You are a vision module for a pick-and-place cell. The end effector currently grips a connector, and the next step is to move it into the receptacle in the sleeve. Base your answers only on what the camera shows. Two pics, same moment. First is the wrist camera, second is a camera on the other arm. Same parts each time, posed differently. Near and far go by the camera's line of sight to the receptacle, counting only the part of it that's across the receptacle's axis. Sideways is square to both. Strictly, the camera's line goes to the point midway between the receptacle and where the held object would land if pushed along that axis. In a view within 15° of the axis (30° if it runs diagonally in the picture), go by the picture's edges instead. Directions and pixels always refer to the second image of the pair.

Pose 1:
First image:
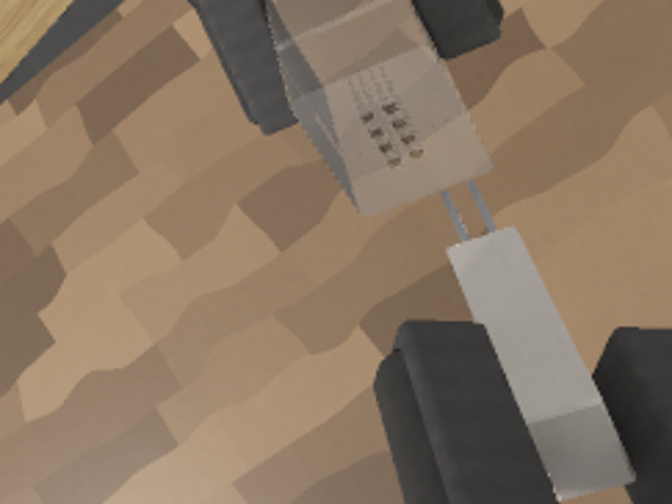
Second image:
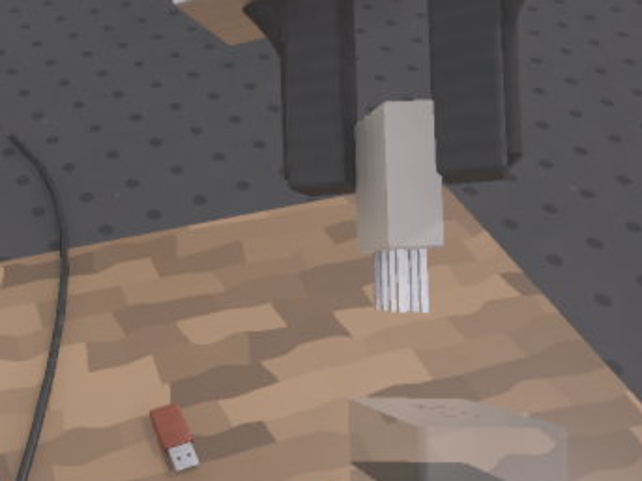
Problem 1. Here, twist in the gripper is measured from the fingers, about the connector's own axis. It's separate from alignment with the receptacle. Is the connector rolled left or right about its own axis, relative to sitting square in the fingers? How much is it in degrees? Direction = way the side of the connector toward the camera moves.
30° right

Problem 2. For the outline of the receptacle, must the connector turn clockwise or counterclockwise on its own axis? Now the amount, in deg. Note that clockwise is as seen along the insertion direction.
3° counterclockwise

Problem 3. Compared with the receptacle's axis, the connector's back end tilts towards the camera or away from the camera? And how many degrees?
3° towards
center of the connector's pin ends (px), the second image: (399, 310)
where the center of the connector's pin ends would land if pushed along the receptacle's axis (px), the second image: (402, 408)

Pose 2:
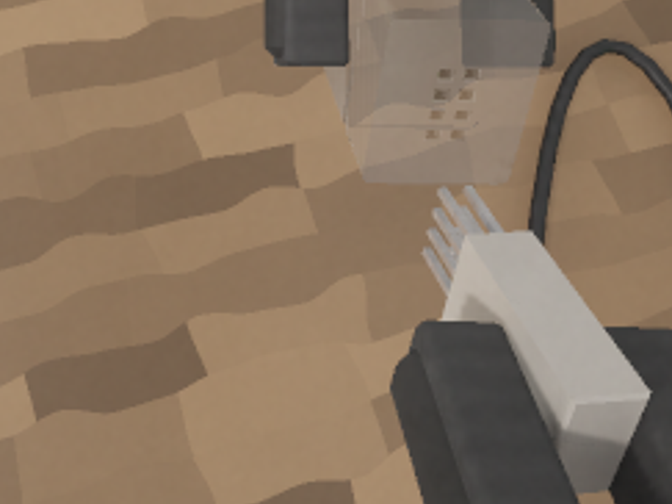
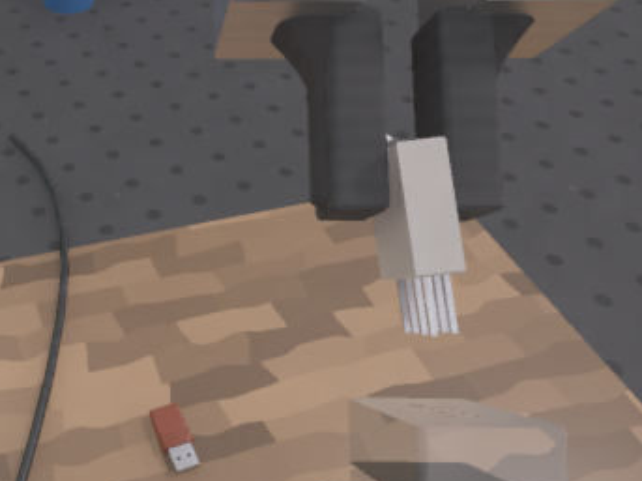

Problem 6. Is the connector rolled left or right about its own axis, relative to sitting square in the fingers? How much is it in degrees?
0°

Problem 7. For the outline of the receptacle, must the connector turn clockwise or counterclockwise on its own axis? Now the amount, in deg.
1° counterclockwise

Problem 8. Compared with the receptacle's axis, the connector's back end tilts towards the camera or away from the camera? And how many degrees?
4° towards
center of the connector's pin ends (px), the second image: (429, 332)
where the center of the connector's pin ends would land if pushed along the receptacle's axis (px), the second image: (431, 401)

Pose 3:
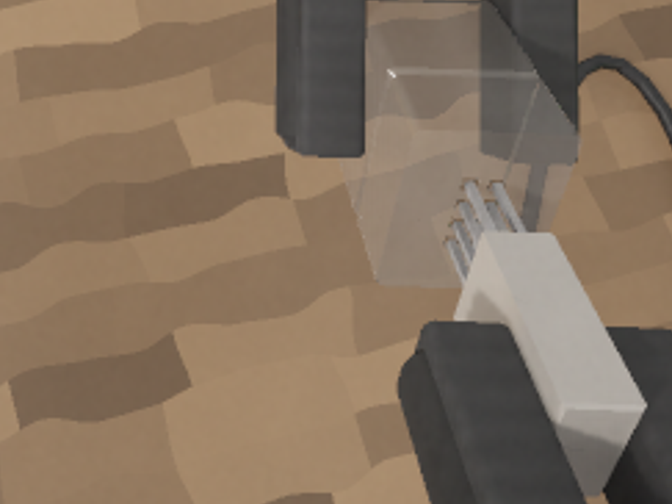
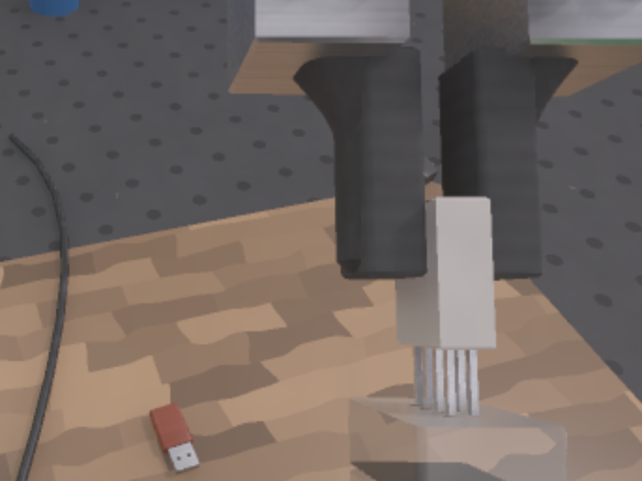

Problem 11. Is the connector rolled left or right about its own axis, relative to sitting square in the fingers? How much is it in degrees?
0°

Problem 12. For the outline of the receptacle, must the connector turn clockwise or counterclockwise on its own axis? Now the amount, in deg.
0°

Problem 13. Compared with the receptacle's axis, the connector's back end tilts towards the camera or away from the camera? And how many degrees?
0°
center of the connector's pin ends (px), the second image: (444, 409)
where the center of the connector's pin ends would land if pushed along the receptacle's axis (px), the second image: (445, 411)

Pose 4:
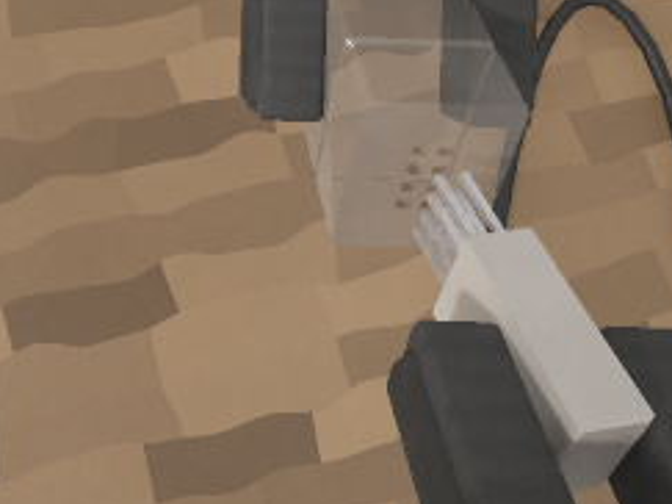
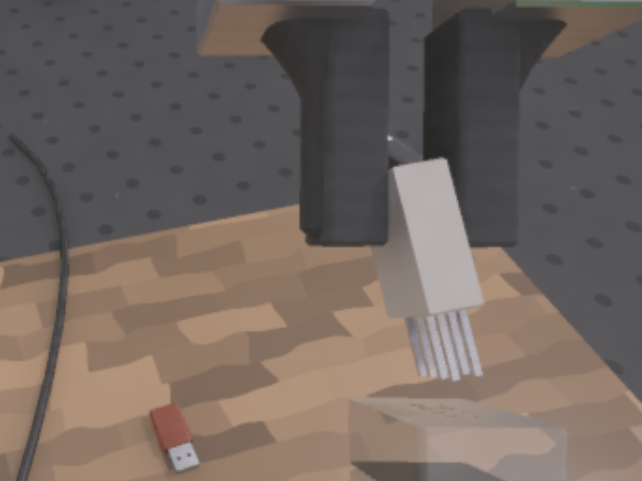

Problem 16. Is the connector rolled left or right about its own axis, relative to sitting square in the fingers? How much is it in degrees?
0°

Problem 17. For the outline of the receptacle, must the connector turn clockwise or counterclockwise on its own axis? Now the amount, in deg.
0°
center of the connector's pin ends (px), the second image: (448, 375)
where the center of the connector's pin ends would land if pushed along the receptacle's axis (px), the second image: (449, 412)

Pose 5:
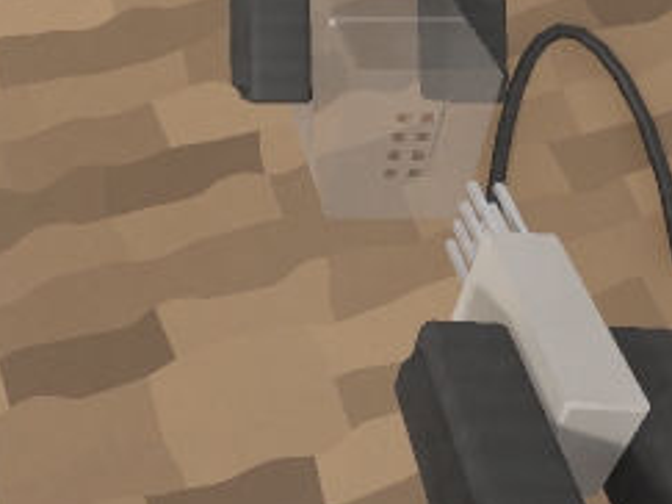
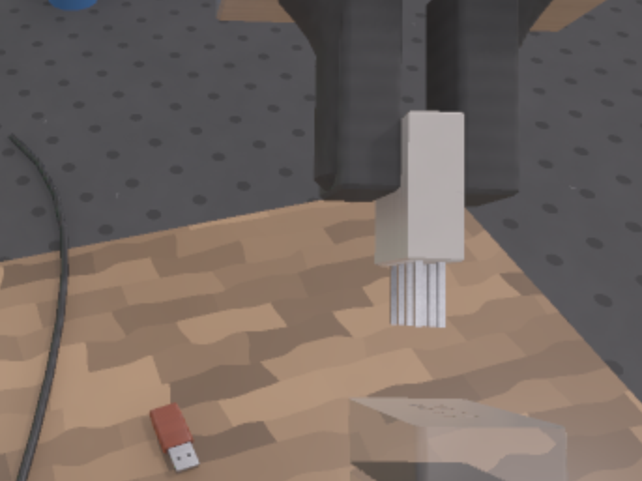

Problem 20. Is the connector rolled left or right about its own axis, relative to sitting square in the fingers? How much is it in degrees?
3° left

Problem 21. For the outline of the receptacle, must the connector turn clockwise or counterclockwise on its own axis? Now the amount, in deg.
4° counterclockwise
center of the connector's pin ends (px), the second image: (415, 325)
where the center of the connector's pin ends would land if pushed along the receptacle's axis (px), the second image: (418, 410)

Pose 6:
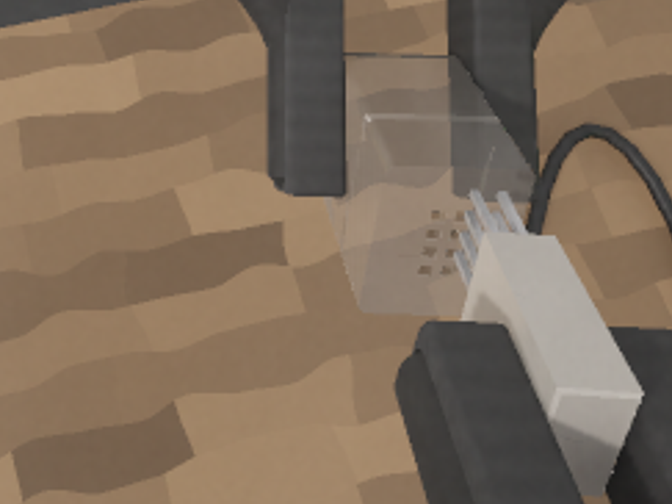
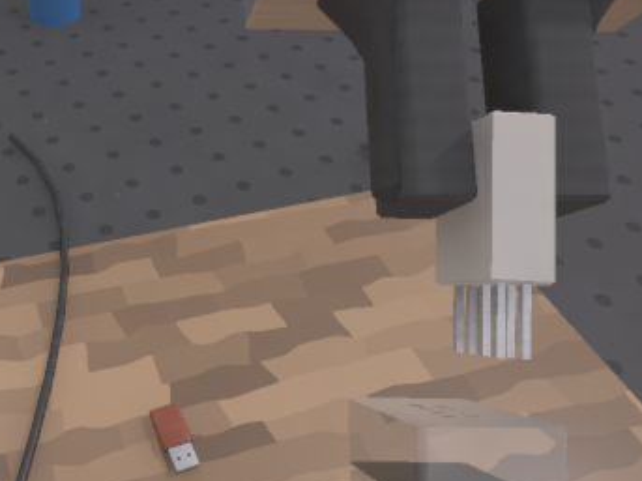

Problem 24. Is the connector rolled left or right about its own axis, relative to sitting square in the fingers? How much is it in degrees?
0°

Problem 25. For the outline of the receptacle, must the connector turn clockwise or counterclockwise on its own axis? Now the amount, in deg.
0°
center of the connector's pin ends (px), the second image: (489, 355)
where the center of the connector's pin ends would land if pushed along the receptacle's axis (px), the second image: (492, 425)
